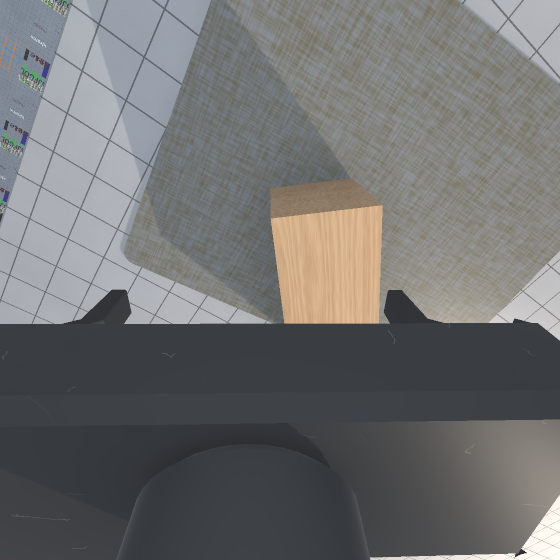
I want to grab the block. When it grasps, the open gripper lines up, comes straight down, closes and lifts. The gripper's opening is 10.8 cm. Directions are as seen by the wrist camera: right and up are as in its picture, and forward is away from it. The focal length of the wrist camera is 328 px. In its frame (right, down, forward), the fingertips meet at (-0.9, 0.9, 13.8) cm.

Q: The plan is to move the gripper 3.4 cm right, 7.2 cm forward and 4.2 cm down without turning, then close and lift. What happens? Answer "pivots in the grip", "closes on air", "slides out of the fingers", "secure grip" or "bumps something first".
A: secure grip

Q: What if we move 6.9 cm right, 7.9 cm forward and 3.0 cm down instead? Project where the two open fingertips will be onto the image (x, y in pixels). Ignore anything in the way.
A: (289, 339) and (450, 338)

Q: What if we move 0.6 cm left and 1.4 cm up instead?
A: (114, 267) and (371, 268)

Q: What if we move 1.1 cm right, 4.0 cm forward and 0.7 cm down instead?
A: (183, 309) and (382, 309)

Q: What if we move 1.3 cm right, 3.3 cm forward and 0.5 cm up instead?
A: (183, 287) and (389, 287)
